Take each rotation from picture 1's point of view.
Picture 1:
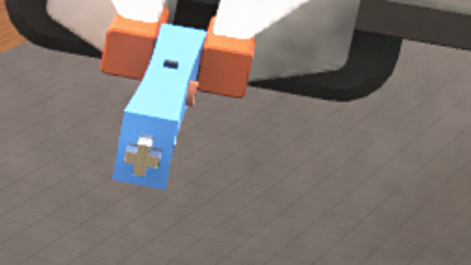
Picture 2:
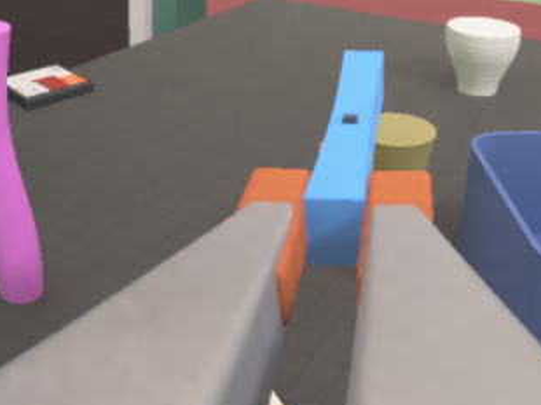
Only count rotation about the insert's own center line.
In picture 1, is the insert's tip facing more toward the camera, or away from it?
toward
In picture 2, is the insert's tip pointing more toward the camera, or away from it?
away
